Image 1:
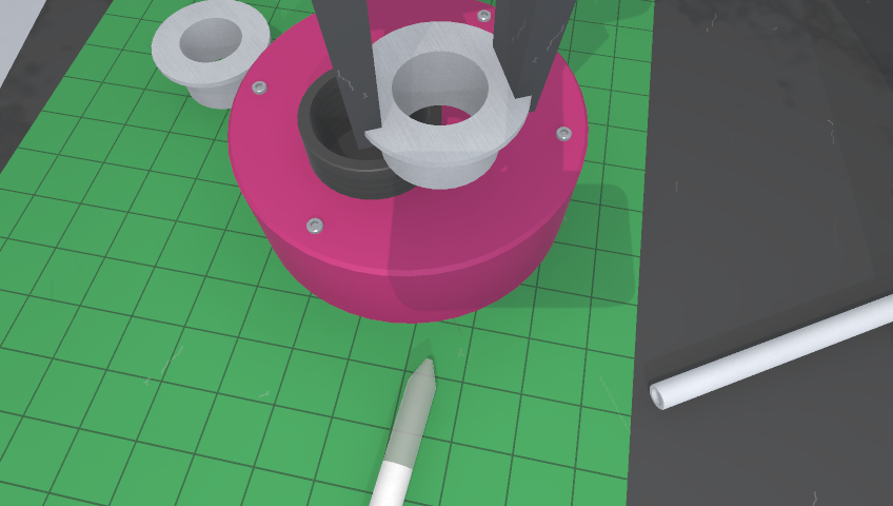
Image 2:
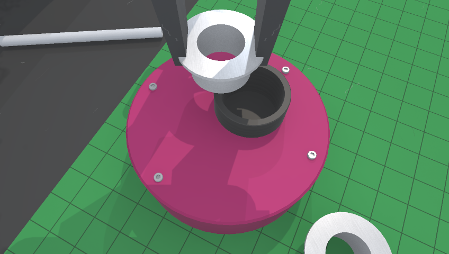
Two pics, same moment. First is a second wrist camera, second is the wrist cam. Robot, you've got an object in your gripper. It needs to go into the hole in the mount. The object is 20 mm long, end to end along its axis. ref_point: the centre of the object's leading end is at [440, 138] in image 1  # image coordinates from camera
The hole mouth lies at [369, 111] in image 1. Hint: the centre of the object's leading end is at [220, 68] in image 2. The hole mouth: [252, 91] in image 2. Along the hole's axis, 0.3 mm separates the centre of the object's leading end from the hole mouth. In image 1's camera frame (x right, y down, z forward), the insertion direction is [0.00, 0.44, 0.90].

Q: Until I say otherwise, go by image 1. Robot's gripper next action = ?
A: Move the object 0.0185 m left and 0.0115 m away from the camera. Then slide it straight in.
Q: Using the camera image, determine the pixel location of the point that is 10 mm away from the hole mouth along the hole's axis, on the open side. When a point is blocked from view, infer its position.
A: [365, 85]
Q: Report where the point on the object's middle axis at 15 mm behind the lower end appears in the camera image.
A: [440, 100]
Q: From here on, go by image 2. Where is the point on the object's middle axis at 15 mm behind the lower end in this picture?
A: [221, 48]
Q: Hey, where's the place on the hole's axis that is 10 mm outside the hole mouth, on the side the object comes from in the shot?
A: [254, 79]
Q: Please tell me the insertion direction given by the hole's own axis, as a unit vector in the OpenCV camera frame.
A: [0.00, 0.43, 0.90]
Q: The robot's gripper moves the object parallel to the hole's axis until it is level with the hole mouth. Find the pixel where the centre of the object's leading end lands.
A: [220, 68]
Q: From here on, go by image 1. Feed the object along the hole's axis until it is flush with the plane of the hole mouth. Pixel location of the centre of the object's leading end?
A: [440, 139]
